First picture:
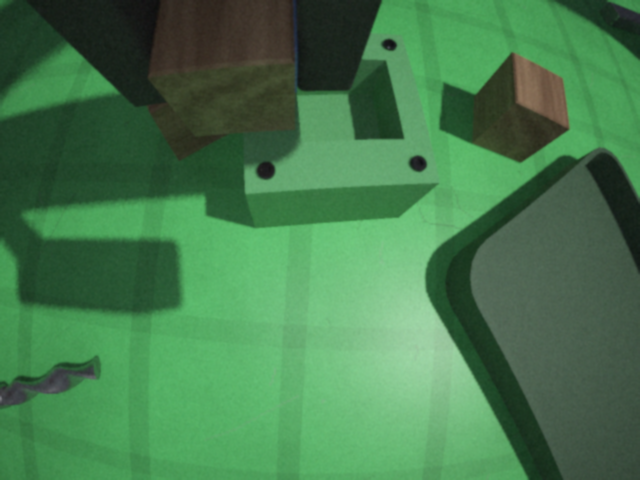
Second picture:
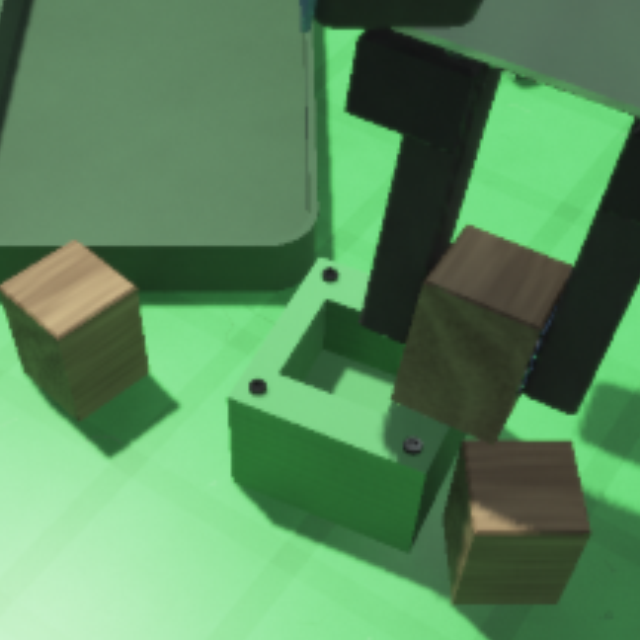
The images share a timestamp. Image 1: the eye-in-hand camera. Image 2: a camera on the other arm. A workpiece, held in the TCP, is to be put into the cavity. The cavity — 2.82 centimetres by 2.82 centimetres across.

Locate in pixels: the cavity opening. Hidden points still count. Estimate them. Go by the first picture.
x=347, y=96
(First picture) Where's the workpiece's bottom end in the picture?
x=244, y=88
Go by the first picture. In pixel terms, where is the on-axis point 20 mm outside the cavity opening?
x=362, y=50
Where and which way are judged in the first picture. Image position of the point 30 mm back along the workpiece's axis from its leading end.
x=226, y=23
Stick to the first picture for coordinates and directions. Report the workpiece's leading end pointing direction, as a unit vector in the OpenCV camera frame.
[-0.07, 0.04, 1.00]
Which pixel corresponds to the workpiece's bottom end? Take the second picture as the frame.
x=460, y=391
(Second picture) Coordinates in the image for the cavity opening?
x=354, y=353
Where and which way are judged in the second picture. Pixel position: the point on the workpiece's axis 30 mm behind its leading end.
x=495, y=291
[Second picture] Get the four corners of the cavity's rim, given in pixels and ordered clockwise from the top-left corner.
x=325, y=298, x=428, y=334, x=384, y=414, x=277, y=374
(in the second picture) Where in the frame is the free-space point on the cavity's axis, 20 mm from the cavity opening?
x=359, y=296
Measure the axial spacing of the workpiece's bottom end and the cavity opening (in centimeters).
0.3 cm
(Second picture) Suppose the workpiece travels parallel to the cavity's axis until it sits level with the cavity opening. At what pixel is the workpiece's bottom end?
x=458, y=399
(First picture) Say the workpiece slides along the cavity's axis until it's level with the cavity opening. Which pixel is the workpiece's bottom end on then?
x=245, y=94
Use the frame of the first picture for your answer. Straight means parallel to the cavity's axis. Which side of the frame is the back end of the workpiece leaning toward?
Left
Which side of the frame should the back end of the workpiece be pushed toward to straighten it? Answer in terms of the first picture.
Right
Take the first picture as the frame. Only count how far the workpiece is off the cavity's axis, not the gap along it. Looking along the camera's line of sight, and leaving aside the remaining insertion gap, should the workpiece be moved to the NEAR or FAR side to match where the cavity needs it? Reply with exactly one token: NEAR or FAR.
FAR
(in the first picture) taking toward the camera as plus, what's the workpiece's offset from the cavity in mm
+2 mm
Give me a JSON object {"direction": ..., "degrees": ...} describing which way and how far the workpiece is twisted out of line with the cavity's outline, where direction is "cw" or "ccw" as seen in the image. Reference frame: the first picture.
{"direction": "cw", "degrees": 2.1}
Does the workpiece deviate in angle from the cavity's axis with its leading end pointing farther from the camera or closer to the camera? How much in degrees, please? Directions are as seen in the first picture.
Farther, 9.5°
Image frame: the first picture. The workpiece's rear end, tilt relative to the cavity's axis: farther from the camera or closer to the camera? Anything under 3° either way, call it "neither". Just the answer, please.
Closer
